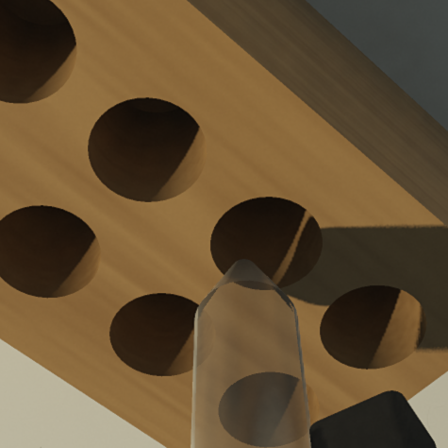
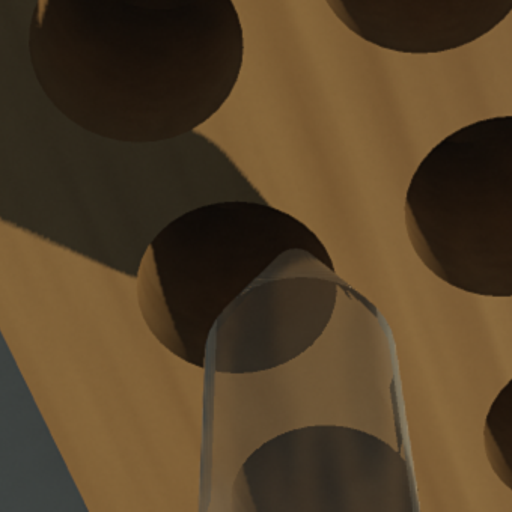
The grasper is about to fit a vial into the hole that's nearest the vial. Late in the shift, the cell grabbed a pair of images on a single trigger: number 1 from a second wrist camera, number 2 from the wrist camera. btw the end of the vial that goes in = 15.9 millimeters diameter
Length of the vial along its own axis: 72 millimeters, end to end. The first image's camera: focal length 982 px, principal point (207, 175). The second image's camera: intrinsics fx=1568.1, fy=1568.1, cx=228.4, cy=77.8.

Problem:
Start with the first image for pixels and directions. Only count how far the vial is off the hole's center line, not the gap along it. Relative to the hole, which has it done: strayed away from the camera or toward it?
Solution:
away

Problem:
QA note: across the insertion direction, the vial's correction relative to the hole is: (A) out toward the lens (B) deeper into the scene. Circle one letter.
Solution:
A

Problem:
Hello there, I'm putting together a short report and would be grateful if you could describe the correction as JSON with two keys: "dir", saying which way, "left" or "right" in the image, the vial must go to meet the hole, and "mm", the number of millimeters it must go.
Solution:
{"dir": "right", "mm": 4}

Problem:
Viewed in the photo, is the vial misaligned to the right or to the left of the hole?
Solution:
Left
